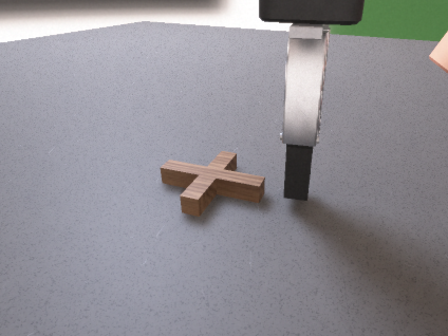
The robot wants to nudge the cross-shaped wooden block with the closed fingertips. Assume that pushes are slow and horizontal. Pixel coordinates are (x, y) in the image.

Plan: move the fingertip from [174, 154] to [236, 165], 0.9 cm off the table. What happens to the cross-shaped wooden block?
It slides, and turns clockwise by about 35° (seen from above).

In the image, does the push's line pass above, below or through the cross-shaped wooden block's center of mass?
Above it

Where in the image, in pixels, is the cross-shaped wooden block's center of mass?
[211, 180]

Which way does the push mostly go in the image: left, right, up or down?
right
